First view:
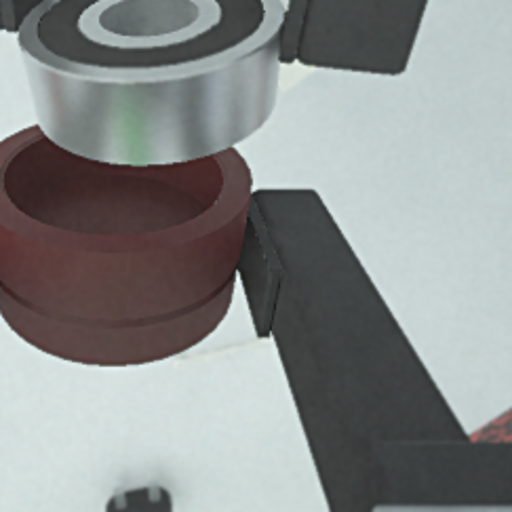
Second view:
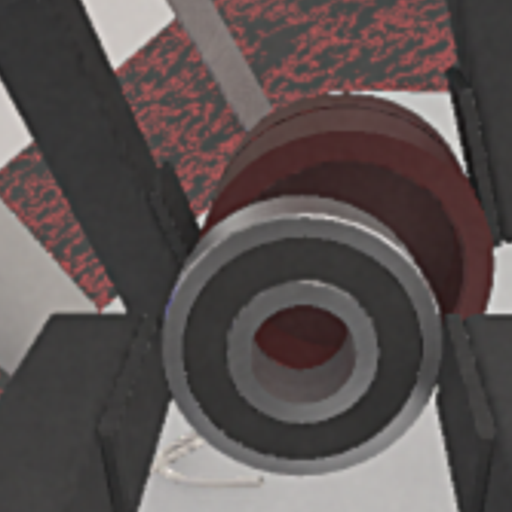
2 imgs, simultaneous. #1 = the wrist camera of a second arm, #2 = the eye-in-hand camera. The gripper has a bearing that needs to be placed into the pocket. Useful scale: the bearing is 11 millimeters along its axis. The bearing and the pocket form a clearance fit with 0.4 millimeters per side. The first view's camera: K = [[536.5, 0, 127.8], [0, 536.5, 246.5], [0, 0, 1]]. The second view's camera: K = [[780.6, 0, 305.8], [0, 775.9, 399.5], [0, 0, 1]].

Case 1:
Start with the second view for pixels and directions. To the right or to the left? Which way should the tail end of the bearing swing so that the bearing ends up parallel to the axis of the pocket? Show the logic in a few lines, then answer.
Leading end at (300, 325)
10 mm back along its center line: (302, 352)
If it were straight, that would be at (298, 363)
The difference has a component of 4.7 px to the right
At about 8.15 px/mm, that's 4.7 / 8.15 = 0.6 mm
Its tail end leans asin(0.6 / 10) = 3° that way, so its leading end points to the left
Answer: left
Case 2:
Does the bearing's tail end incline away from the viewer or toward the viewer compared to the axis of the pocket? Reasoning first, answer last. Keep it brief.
If it were straight, the bearing would be seen about 29° from end-on
It's seen about 20° from end-on
Its tail end leans 29 - 20 = 9° toward the viewer, so its leading end points away from the viewer
Answer: toward
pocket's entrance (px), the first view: (113, 168)
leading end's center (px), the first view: (153, 93)
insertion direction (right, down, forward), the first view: [-0.01, 0.79, 0.61]
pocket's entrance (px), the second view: (343, 282)
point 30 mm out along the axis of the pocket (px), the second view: (348, 393)
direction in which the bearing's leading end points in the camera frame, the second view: [-0.04, -0.42, 0.91]
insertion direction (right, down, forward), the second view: [0.02, -0.56, 0.83]
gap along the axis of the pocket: 13.3 mm
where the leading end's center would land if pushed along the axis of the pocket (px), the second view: (302, 282)
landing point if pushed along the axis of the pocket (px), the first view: (150, 174)
